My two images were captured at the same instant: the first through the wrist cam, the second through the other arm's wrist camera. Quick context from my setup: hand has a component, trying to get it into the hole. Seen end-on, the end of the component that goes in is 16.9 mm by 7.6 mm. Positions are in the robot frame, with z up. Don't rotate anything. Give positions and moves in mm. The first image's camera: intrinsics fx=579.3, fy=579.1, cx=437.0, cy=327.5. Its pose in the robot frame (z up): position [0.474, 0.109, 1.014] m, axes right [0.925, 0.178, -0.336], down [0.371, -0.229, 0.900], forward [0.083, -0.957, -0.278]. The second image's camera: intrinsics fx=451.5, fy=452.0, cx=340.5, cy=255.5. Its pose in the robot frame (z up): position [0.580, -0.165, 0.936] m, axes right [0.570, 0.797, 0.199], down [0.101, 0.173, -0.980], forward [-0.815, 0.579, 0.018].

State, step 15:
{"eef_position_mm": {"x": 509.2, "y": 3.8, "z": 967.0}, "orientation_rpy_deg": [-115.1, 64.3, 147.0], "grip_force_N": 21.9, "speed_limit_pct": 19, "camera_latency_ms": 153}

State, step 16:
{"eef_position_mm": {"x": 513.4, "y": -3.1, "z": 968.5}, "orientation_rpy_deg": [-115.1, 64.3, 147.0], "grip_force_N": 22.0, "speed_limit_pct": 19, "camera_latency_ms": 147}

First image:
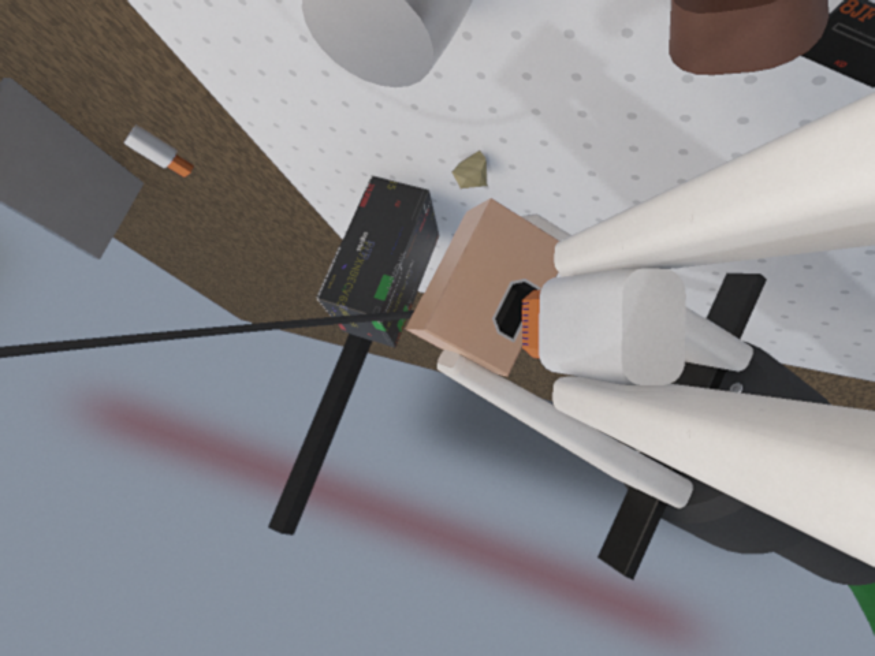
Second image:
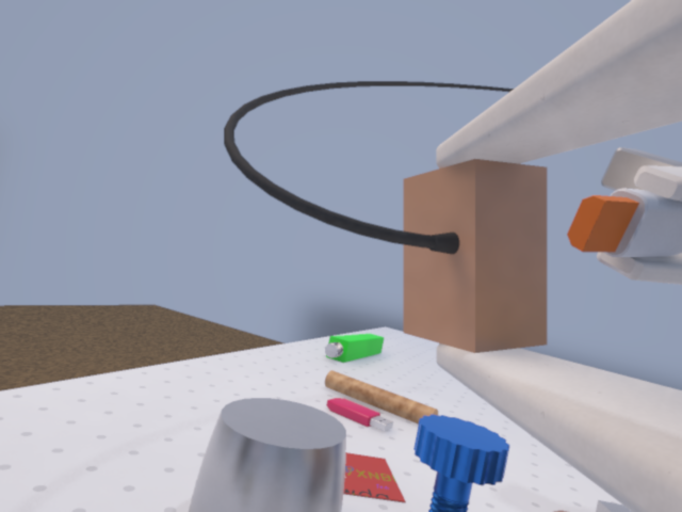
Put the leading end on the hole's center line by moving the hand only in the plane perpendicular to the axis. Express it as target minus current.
{"x": 4.1, "y": 0.6, "z": -6.8}
